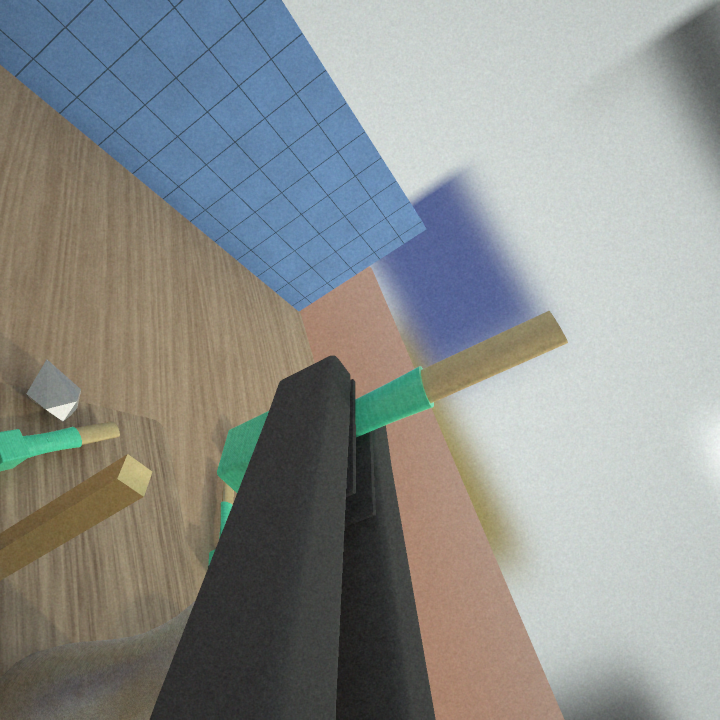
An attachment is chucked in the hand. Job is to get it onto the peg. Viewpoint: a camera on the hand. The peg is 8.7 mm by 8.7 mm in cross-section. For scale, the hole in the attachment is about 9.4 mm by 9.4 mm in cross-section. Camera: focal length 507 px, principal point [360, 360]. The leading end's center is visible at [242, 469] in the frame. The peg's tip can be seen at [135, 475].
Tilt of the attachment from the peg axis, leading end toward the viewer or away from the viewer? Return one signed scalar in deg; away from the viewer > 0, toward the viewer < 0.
1
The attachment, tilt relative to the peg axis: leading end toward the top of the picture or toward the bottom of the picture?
up
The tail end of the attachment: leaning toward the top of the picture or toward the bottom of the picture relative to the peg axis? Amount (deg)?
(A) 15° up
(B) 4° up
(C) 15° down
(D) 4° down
D
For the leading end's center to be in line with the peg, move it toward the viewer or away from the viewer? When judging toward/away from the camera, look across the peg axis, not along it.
toward
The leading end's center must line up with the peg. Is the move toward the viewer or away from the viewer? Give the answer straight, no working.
toward
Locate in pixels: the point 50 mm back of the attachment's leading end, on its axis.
[406, 395]
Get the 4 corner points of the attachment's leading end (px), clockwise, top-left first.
[228, 428], [265, 464], [256, 512], [215, 474]
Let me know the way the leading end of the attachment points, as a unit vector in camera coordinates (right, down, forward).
[-0.86, 0.42, 0.28]
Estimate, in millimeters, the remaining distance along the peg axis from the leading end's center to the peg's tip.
22 mm
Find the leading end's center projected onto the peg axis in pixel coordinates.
[198, 437]
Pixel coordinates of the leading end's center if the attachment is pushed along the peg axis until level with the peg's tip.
[182, 503]
